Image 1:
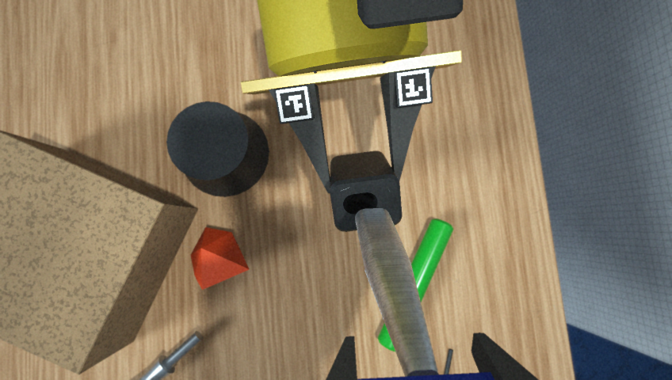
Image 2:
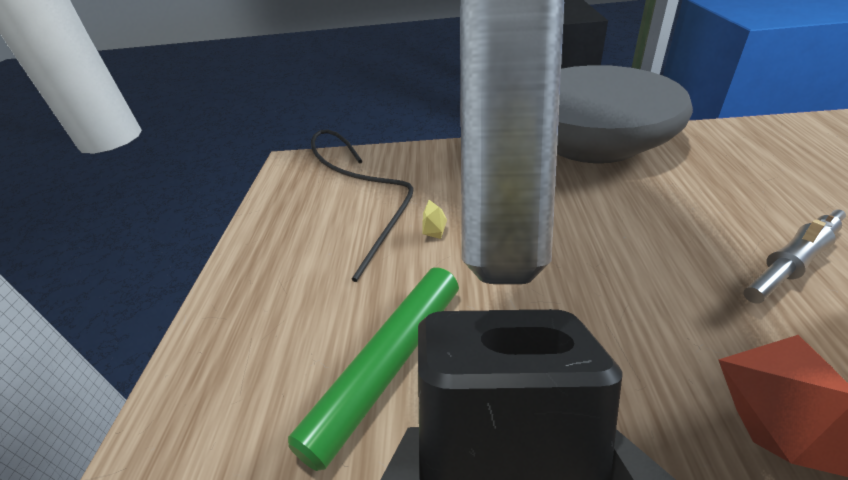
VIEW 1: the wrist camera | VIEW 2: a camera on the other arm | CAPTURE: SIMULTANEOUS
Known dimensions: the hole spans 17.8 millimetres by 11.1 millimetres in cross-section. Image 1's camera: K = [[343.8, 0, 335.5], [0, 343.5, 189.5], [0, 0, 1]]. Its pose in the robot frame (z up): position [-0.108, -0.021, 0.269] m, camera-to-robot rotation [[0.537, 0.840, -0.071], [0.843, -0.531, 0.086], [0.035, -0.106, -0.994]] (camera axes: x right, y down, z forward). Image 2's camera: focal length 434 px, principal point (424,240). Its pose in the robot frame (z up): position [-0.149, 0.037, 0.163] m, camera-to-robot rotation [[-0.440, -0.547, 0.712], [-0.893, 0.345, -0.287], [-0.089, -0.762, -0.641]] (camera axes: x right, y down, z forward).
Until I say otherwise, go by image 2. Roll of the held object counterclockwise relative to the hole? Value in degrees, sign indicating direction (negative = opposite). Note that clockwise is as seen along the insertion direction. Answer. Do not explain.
-5.5

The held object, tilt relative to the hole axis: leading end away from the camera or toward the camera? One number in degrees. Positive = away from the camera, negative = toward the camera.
0.7

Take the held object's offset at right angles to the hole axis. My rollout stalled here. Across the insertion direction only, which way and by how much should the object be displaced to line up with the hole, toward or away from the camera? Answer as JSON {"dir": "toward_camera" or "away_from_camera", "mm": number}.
{"dir": "toward_camera", "mm": 0.7}

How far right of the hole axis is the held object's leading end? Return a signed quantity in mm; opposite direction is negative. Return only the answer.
-4.5

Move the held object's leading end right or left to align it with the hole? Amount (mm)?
right, 4.5 mm

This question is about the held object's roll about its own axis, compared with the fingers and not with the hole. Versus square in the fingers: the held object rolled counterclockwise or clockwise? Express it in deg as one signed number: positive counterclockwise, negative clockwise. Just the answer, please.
0.0

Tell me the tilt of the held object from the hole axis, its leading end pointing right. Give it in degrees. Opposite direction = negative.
0.8
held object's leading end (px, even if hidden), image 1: (371,214)
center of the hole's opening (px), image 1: (360,203)
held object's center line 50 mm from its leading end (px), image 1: (389,271)
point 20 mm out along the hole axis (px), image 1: (363,219)
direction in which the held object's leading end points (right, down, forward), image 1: [-0.03, -0.33, 0.94]
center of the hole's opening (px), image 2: (526,339)
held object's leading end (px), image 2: (505,278)
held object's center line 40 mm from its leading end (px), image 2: (510,52)
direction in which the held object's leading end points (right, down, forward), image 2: [0.03, 0.96, 0.26]
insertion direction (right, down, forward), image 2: [0.01, 0.97, 0.25]
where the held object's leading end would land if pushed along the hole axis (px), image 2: (503,336)
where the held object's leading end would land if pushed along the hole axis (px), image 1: (368,205)
